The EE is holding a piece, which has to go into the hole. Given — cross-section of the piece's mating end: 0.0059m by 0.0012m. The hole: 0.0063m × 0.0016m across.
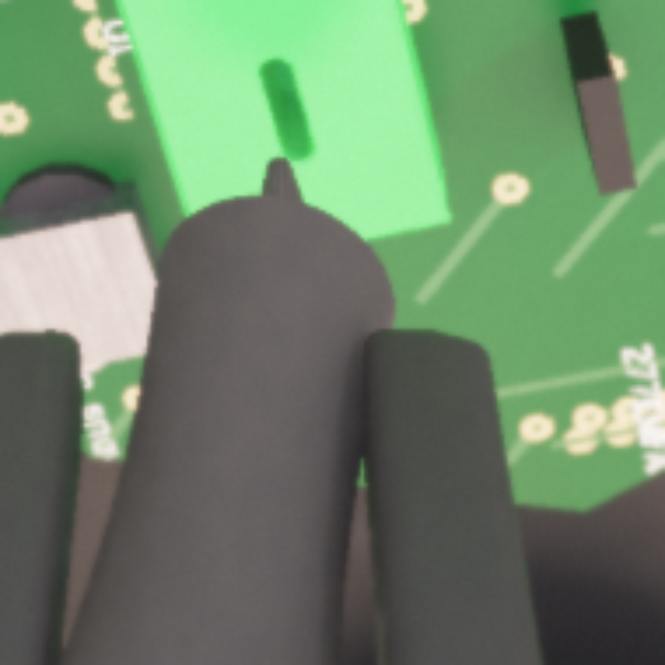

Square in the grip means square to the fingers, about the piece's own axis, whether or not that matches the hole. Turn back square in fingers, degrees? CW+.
+17°

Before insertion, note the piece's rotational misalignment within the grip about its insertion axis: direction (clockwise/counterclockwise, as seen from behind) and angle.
Counterclockwise, 17°

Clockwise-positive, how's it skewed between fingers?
-17°

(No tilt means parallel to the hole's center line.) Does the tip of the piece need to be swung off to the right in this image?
No.

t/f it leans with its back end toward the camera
false

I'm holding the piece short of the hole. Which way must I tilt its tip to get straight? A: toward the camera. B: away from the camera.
B

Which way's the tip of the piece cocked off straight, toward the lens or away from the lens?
Toward
